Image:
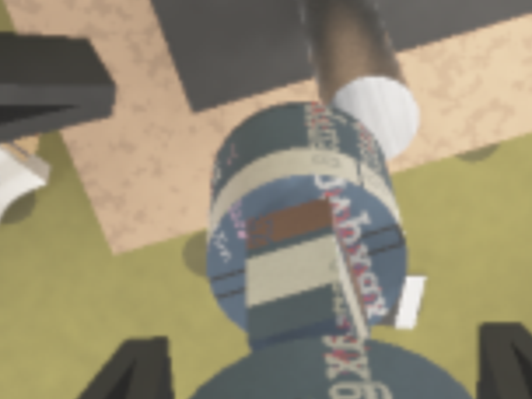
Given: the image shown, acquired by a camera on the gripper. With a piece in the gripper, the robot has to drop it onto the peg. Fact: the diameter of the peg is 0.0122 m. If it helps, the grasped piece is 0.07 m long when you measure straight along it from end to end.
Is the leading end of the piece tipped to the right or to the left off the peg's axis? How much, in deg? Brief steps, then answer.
Leading end at (300, 182)
30 mm back along its center line: (312, 317)
If it were straight, that would be at (322, 317)
The difference has a component of 9.1 px to the left
At about 10.19 px/mm, that's 9.1 / 10.19 = 0.9 mm
Its rear end leans asin(0.9 / 30) = 2° that way, so its leading end points to the right
Answer: 2° right
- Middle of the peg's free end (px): (372, 120)
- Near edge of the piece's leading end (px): (279, 102)
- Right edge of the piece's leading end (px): (386, 162)
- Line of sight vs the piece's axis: 26°
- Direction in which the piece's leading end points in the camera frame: [-0.08, -0.46, 0.88]
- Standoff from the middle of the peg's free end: 12.5 mm
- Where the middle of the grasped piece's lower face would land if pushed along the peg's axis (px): (293, 139)
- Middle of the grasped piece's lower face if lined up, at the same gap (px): (385, 162)
